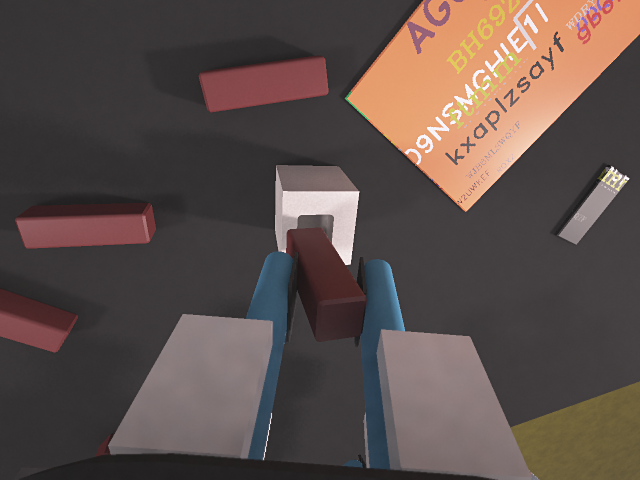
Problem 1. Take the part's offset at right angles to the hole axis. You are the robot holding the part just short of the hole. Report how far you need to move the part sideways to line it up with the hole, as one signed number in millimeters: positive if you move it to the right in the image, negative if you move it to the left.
+5.6 mm

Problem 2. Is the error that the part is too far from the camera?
Yes

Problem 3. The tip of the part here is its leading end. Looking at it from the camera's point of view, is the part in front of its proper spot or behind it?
behind

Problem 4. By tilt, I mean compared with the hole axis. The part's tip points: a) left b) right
a
